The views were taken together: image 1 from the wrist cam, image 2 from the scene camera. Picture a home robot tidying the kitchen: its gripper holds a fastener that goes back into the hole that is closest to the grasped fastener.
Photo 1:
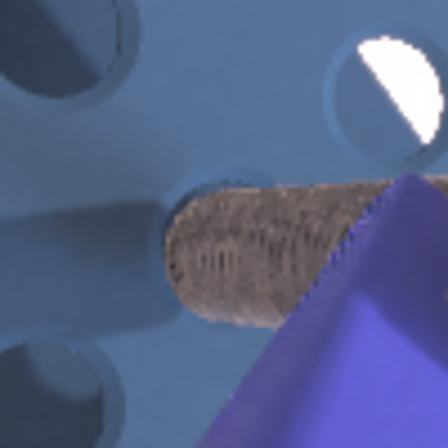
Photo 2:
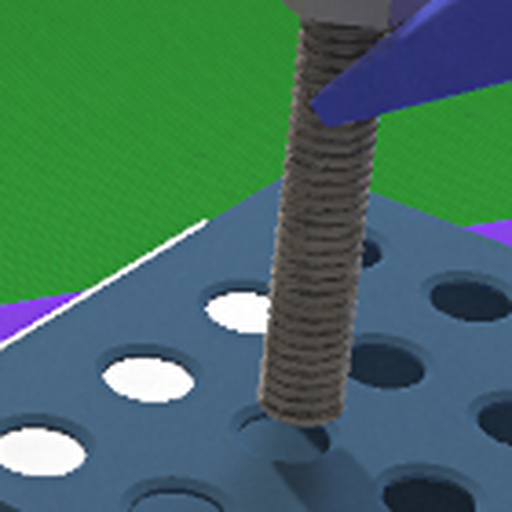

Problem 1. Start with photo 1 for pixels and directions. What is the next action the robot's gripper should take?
Move the fastener 1 mm toward the top of the picture and 3 mm further from the camera. Then guide it straight in.
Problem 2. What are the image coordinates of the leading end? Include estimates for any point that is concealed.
(224, 255)
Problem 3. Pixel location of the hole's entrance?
(227, 246)
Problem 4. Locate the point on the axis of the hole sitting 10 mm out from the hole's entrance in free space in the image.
(258, 246)
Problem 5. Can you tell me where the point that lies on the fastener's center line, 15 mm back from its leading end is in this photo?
(272, 256)
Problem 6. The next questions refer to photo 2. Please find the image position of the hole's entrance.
(285, 431)
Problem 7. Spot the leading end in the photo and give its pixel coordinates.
(300, 405)
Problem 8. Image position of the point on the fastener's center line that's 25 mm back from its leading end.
(314, 283)
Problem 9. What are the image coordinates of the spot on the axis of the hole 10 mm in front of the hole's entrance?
(291, 383)
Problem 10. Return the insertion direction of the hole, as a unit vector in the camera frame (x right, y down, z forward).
[-0.08, 0.93, 0.35]
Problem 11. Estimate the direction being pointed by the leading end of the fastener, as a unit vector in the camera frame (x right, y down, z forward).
[-0.08, 0.93, 0.35]
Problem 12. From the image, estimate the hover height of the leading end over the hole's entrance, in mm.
7
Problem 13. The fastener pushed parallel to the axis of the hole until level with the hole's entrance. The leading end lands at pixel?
(296, 441)
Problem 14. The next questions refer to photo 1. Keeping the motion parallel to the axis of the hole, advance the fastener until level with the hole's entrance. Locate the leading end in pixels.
(202, 254)
